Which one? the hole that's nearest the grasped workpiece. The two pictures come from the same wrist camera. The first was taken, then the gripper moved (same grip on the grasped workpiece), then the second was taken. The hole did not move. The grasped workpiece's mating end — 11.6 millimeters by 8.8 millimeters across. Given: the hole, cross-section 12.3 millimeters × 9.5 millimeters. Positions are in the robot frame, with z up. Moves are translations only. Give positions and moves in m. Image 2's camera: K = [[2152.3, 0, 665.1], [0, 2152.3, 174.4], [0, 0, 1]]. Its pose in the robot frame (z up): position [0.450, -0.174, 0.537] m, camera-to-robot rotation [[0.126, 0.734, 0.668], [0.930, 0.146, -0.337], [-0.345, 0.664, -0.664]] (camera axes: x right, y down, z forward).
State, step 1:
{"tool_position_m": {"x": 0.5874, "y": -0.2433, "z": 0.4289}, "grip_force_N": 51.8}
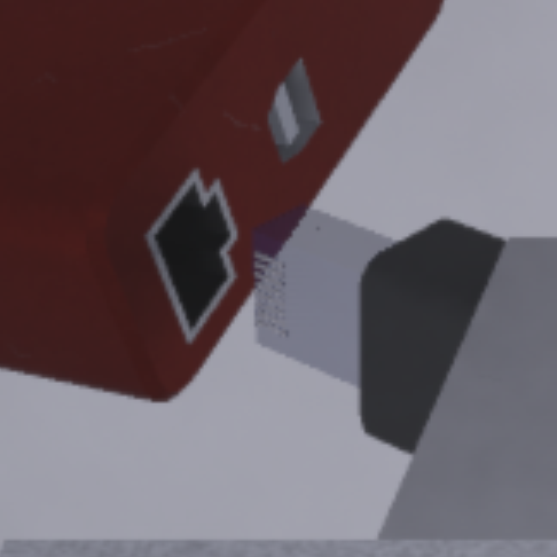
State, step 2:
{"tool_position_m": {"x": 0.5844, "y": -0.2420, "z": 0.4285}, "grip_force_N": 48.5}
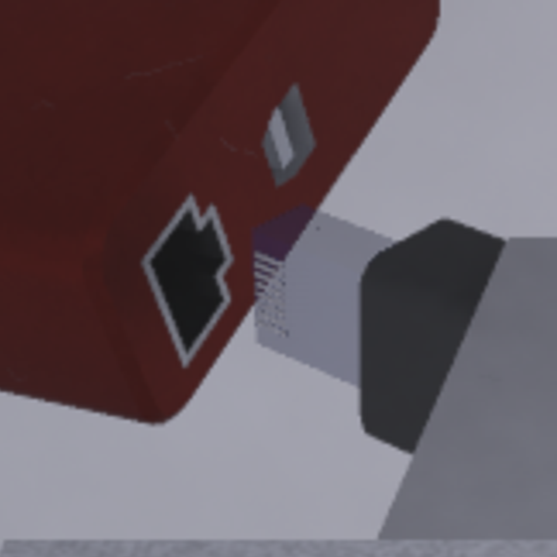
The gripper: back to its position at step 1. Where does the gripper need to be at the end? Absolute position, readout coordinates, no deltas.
{"x": 0.5874, "y": -0.2433, "z": 0.4289}
